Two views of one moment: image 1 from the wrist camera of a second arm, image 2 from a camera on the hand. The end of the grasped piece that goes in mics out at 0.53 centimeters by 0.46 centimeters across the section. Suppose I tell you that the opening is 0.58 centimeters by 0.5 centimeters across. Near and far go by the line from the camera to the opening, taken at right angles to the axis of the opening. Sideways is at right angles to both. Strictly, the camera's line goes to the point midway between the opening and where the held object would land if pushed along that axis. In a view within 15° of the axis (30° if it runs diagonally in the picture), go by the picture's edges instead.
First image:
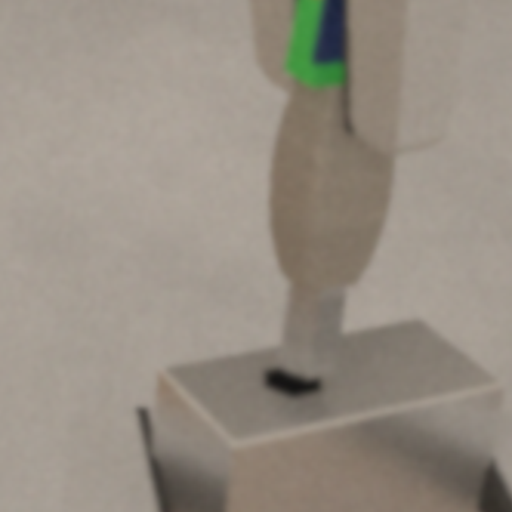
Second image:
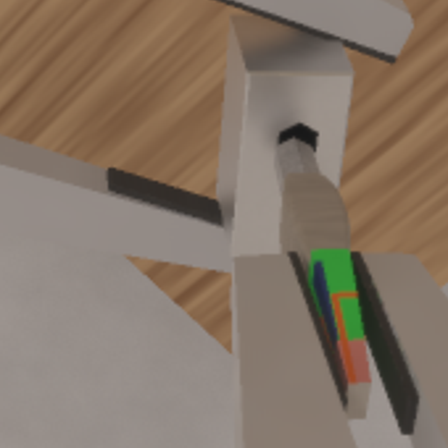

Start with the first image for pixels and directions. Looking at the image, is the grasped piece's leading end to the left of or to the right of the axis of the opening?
Right
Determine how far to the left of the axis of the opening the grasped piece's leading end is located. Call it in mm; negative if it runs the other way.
-1.0
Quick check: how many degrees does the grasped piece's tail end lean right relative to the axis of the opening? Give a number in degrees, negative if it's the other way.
1
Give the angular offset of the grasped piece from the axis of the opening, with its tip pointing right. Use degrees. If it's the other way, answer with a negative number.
-1
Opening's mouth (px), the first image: (292, 380)
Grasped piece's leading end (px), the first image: (306, 363)
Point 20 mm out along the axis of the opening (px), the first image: (316, 162)
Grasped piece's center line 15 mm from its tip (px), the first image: (328, 201)
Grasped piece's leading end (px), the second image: (292, 155)
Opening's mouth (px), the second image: (297, 142)
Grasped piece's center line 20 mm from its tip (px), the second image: (318, 249)
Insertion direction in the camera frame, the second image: [0.01, -0.56, 0.83]
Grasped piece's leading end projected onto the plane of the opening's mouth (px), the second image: (290, 146)
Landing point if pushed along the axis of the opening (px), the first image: (304, 384)
